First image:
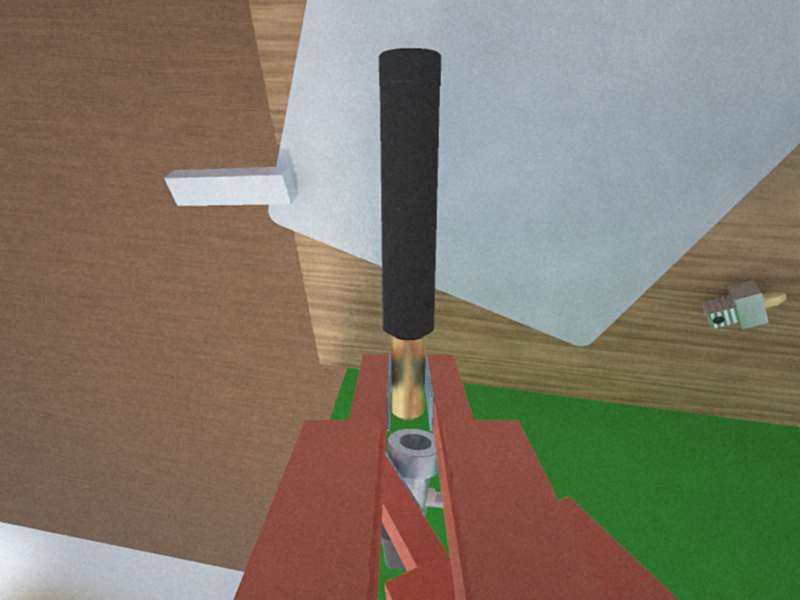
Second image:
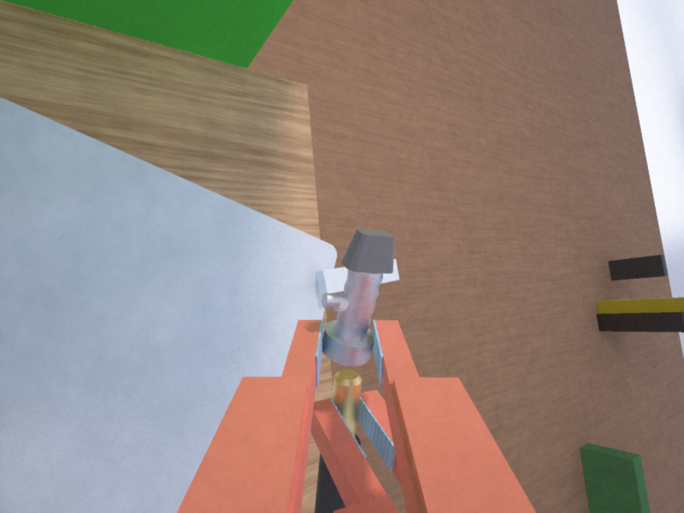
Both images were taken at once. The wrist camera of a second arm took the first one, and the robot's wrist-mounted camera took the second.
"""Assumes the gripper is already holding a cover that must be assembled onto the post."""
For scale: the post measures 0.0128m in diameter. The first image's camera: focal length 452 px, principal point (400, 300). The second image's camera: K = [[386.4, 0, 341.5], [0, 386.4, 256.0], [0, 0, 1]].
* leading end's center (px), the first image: (415, 441)
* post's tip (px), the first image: (407, 414)
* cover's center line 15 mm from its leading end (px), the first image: (412, 475)
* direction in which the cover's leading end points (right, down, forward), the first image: [0.08, -0.98, -0.19]
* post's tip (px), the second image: (348, 374)
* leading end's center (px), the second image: (345, 351)
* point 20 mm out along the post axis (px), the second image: (352, 334)
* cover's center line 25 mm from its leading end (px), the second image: (358, 301)
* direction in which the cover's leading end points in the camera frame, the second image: [-0.21, 0.92, 0.31]
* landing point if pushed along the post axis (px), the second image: (342, 375)
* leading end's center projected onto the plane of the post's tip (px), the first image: (415, 414)
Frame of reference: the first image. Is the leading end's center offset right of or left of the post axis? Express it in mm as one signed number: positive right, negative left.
3.1
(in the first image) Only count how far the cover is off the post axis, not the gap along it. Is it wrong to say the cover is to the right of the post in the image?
No
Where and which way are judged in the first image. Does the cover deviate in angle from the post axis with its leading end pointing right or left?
right
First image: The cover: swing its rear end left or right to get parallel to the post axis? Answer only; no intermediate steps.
right
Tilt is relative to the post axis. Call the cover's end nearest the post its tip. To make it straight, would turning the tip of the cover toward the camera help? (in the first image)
Yes
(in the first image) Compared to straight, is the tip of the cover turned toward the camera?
No
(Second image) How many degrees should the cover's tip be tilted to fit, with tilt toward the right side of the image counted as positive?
7°
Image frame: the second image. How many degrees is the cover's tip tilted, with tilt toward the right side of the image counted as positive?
-7°
